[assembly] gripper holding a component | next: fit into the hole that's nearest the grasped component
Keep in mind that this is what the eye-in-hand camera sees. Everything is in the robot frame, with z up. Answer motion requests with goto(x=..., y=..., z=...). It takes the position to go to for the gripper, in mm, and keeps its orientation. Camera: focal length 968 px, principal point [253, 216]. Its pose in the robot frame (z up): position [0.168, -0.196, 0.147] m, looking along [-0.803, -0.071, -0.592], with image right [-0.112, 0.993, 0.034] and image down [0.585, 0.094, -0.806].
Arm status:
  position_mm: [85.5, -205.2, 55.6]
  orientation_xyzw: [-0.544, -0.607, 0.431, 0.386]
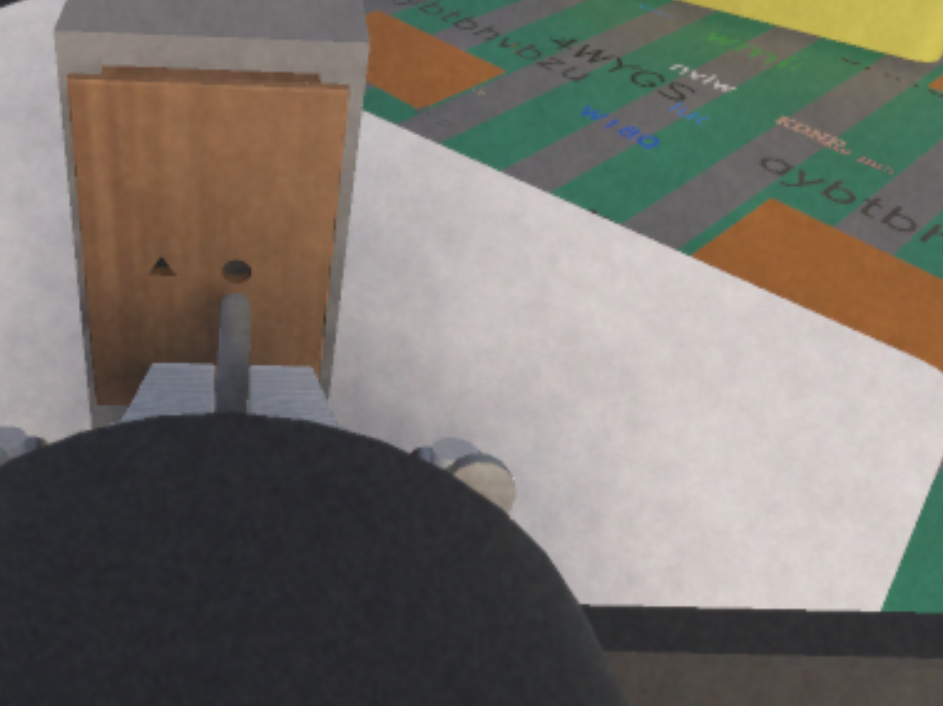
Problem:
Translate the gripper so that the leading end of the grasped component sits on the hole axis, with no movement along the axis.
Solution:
goto(x=85.5, y=-205.3, z=55.6)
